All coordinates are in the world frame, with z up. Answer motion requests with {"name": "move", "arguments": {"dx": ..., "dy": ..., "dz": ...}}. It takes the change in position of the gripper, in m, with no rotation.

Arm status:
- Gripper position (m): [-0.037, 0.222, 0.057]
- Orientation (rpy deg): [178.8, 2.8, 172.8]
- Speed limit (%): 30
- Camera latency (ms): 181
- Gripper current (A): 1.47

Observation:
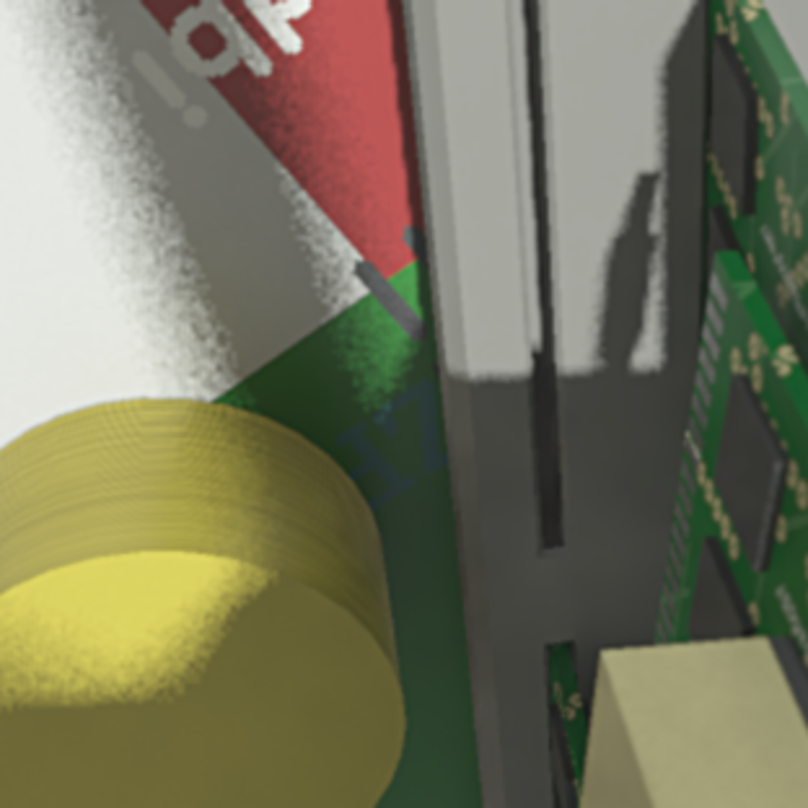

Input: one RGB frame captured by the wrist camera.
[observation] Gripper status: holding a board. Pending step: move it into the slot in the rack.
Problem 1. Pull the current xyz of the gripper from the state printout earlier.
[-0.037, 0.222, 0.057]
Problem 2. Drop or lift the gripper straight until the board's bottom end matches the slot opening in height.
{"name": "move", "arguments": {"dx": 0.000, "dy": 0.000, "dz": -0.019}}
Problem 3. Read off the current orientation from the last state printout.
[178.8, 2.8, 172.8]
